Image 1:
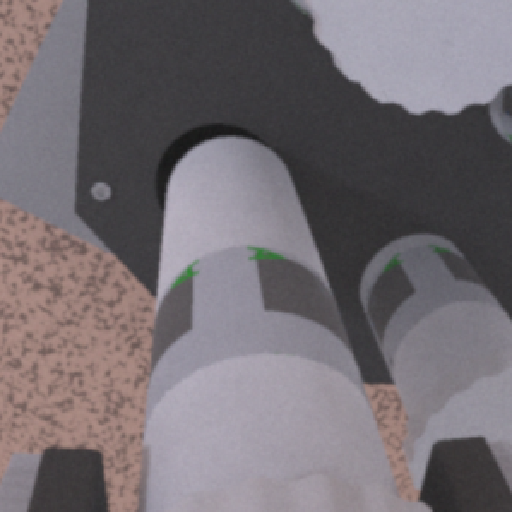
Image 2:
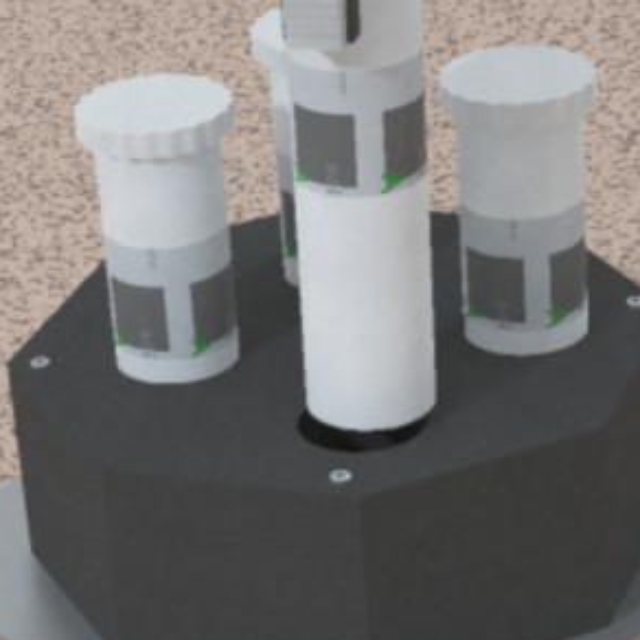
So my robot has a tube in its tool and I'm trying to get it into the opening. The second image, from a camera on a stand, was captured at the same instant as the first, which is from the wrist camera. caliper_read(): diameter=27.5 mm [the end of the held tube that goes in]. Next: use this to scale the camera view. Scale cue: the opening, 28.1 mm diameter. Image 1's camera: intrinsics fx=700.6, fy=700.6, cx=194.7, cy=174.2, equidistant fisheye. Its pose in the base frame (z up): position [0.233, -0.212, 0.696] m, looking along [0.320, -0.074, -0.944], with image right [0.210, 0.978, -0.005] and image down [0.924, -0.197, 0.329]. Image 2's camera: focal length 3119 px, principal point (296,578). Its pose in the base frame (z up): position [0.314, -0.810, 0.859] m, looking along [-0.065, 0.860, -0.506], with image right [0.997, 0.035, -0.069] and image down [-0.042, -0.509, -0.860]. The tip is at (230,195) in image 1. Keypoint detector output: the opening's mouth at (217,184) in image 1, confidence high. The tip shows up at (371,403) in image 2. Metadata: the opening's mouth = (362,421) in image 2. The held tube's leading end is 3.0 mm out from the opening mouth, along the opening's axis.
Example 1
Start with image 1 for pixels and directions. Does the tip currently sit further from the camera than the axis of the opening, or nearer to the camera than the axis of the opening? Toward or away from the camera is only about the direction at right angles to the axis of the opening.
Further
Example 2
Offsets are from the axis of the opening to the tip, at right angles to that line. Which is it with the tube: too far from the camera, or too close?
Too far from the camera, 1.8 mm.
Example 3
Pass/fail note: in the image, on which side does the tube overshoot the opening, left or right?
Right
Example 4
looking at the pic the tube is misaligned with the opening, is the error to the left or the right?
to the right
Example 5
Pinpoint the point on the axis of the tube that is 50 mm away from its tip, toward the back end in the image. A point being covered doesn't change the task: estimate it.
(244,315)
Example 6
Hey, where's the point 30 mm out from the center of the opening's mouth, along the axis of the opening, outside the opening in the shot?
(222,240)
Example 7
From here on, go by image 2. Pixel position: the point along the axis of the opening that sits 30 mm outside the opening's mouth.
(354,293)
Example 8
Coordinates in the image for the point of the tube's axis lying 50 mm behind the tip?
(361,187)
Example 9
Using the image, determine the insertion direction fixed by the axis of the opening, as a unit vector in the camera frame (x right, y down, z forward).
[0.07, 0.86, 0.51]
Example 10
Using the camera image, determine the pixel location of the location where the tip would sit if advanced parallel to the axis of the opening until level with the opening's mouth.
(372,415)
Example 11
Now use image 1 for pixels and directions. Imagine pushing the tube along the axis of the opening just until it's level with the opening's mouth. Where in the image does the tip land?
(229,190)
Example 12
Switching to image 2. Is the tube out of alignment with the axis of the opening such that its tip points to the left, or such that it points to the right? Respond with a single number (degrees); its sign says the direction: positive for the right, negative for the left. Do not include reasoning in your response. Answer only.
-1
